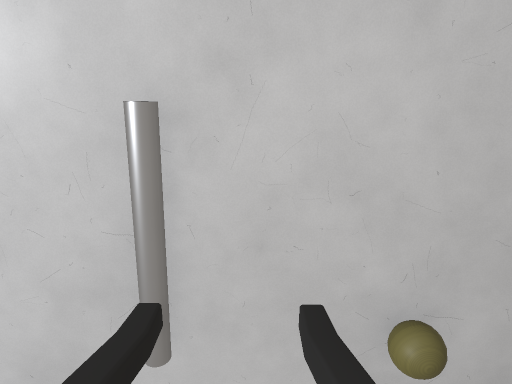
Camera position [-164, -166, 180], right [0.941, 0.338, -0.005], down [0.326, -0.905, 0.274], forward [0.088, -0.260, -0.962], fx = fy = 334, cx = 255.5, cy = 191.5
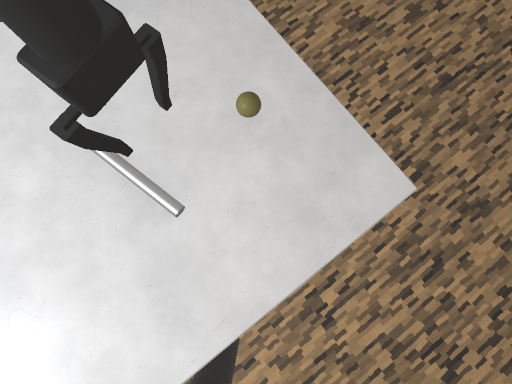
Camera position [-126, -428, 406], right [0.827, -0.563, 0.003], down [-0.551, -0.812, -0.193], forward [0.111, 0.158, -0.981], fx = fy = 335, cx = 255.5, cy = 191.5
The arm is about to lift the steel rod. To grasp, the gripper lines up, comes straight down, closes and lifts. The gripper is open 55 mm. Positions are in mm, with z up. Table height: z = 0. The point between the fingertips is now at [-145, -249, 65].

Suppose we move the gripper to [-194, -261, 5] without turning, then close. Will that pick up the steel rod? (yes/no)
yes

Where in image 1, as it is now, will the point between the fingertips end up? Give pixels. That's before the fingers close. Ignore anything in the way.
[150, 241]

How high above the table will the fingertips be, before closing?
5 mm

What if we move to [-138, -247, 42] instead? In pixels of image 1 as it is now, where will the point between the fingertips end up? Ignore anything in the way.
[250, 284]

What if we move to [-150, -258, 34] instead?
[220, 288]
